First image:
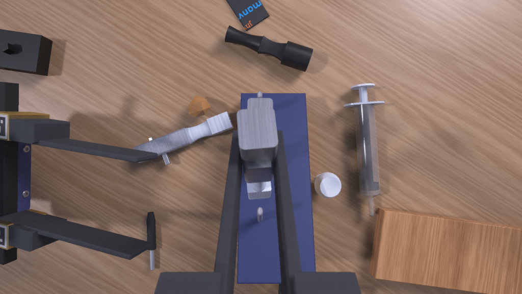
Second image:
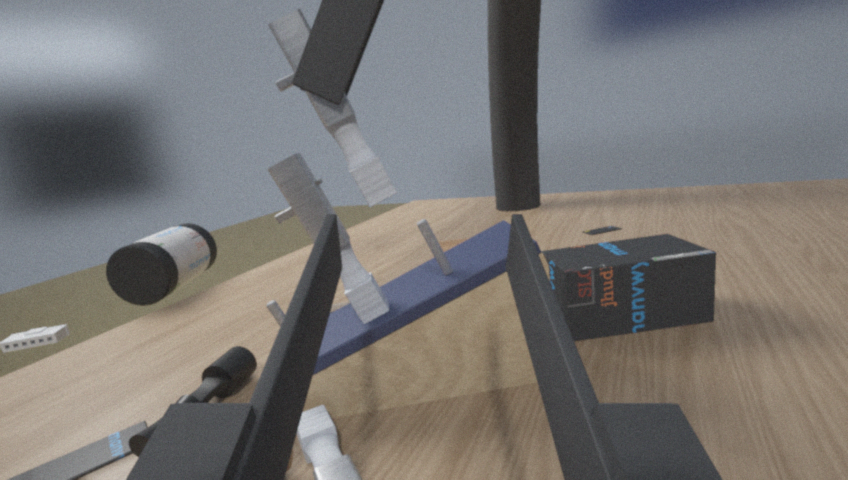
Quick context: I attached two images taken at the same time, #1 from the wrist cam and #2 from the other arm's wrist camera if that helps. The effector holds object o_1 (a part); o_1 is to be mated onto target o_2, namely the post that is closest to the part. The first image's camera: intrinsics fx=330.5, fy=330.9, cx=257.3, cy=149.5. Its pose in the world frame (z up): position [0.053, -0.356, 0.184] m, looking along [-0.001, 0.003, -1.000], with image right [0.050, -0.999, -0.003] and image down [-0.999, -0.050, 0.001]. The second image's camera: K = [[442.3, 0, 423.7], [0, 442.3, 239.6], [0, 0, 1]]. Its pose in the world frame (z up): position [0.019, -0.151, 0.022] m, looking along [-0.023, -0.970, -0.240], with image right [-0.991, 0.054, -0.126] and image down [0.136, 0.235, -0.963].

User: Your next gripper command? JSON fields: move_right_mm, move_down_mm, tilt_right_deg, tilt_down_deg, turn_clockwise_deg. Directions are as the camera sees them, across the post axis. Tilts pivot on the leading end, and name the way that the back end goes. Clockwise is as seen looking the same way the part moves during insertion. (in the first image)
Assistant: {"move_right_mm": 0.9, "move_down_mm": 10.9, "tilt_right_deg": 0, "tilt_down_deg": -1, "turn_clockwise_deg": 5}
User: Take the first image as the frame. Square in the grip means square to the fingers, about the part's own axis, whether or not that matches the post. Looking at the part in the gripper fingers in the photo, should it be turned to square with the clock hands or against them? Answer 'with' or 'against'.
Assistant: with
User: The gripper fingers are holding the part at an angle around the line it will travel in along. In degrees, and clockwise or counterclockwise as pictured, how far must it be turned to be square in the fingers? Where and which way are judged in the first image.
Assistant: 5 degrees, clockwise
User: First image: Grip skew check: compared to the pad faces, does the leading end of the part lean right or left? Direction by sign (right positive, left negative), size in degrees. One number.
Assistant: 0
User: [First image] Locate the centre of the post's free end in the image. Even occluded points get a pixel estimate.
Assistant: (260, 211)
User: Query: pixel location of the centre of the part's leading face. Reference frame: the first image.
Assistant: (258, 186)
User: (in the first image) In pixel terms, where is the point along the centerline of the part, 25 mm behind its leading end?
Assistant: (258, 175)
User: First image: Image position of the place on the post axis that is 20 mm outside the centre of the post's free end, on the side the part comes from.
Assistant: (260, 204)
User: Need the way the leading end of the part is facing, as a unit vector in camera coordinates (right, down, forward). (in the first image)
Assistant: [0.01, 0.34, 0.94]
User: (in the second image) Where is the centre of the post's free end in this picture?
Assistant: (420, 220)
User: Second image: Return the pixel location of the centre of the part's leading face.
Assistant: (382, 198)
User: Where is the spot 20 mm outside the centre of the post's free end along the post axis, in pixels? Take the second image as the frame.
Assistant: (400, 184)
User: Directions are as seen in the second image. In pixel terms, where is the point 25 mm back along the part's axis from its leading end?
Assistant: (356, 150)
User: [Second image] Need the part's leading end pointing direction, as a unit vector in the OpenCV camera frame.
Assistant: [0.45, 0.85, 0.25]
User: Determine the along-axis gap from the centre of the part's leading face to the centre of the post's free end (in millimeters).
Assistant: 18 mm
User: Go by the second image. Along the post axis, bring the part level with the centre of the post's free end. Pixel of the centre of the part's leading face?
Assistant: (400, 232)
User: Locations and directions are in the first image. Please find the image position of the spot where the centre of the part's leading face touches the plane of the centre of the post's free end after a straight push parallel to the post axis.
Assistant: (258, 193)
